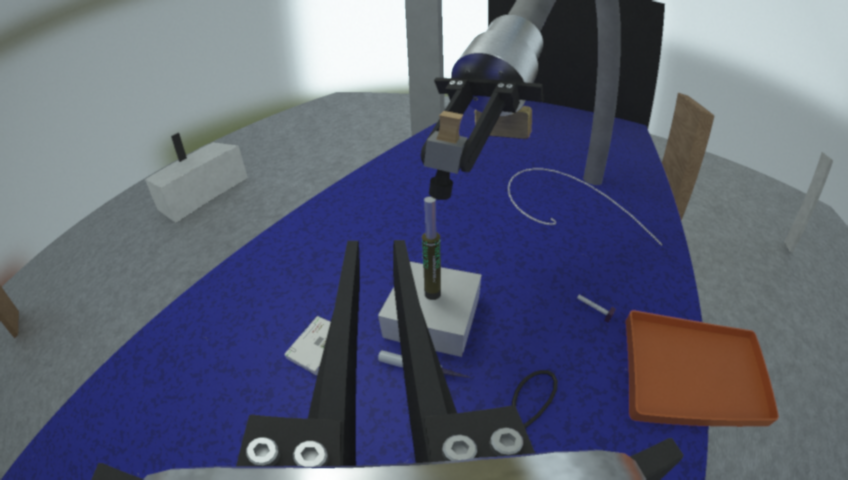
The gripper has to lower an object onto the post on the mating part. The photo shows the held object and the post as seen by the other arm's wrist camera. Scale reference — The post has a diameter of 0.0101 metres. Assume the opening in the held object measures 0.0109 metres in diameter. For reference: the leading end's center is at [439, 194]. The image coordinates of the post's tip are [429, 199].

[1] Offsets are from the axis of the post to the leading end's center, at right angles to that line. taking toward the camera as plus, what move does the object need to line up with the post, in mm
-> -5 mm
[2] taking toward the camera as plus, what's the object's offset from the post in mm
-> +5 mm
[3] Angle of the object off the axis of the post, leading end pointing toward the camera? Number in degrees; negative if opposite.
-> -0.8
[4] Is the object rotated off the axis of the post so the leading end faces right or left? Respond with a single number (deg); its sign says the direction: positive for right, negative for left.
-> -8.1
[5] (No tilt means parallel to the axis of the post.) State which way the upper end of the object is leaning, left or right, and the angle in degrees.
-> Right, 8.1 degrees
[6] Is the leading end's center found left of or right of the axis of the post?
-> Right
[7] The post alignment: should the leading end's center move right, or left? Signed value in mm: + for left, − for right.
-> 9
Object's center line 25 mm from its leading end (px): [443, 168]
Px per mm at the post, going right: 1.1
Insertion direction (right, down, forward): [0.04, 0.80, 0.60]
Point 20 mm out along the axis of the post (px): [429, 179]
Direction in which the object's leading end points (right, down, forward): [-0.10, 0.79, 0.61]
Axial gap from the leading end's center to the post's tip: 8 mm
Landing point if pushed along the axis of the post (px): [439, 202]
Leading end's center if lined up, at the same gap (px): [429, 191]
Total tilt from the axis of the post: 8.1°
